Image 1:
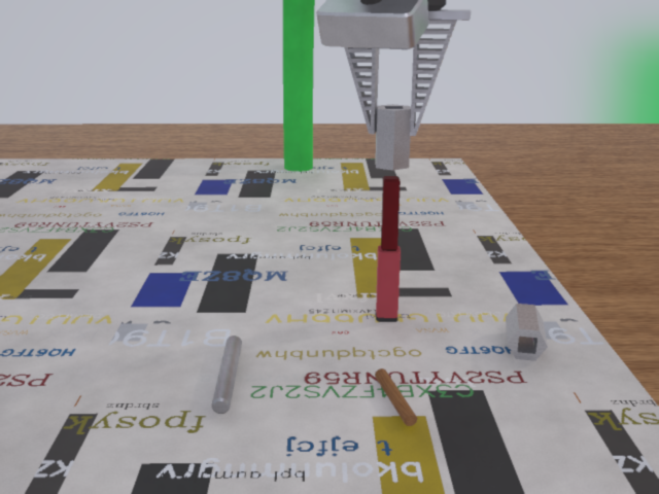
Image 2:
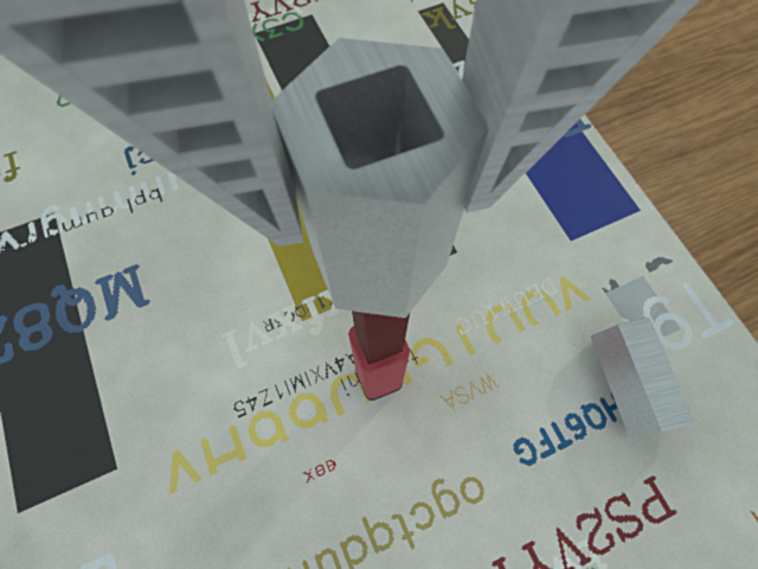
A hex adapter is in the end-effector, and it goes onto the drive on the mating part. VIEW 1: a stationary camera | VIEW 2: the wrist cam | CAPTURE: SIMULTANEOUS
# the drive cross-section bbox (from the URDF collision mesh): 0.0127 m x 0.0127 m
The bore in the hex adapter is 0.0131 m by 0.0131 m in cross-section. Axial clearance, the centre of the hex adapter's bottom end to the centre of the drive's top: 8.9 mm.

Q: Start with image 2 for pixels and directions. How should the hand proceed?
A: It's lined up and straight, so slide it straight on.
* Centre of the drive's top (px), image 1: [391, 177]
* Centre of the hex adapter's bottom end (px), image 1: [391, 165]
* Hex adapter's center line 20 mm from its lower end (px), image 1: [392, 139]
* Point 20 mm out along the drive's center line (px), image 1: [392, 151]
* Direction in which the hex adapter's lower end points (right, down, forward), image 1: [0.00, 0.93, 0.36]
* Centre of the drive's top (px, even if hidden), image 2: [379, 275]
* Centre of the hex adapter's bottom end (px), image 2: [378, 258]
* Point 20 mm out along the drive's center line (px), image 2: [379, 234]
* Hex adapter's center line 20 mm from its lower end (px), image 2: [378, 209]
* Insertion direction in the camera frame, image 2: [0.00, 0.37, 0.93]
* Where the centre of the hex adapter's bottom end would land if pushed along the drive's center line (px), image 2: [378, 275]
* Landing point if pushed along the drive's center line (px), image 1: [391, 177]
